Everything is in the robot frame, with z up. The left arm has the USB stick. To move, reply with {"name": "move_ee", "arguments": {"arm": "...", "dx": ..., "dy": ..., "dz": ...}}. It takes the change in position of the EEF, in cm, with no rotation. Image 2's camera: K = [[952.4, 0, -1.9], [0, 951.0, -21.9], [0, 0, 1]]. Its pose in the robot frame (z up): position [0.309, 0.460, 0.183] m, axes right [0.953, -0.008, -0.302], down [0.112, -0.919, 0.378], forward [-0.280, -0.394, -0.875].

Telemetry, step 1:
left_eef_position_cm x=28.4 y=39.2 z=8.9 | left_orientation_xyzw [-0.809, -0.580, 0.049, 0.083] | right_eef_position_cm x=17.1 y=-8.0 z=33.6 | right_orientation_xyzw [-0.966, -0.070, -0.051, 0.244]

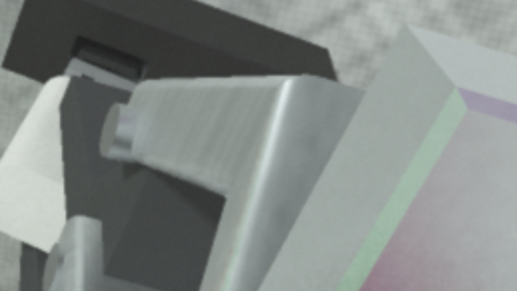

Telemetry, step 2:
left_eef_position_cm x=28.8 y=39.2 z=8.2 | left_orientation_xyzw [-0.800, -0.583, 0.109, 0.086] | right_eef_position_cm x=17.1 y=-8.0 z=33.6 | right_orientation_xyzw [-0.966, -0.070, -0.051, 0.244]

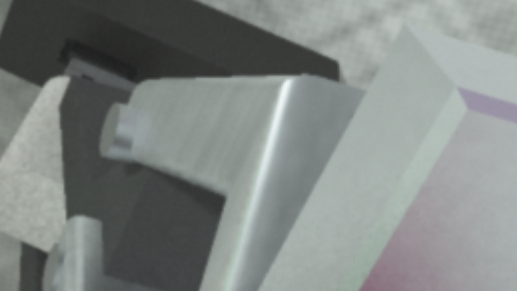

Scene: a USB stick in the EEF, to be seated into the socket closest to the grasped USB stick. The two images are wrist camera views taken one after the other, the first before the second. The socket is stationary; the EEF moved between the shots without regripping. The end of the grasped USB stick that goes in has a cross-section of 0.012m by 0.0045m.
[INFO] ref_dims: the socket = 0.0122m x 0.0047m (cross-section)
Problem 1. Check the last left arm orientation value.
[-0.800, -0.583, 0.109, 0.086]
